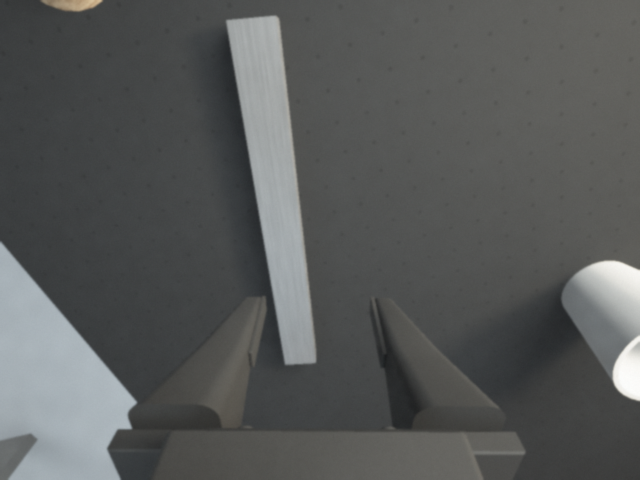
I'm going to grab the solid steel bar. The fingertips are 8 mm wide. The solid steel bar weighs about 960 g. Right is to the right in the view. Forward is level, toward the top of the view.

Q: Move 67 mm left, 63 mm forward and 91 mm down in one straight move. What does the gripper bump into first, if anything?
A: Nothing

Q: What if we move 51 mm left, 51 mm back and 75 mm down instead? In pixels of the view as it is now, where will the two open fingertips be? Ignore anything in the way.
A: (213, 294) and (279, 294)

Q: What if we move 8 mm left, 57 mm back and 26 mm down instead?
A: (264, 352) and (343, 353)

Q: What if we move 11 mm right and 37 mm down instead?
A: (296, 259) and (382, 260)

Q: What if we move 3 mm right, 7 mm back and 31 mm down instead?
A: (281, 277) and (368, 278)
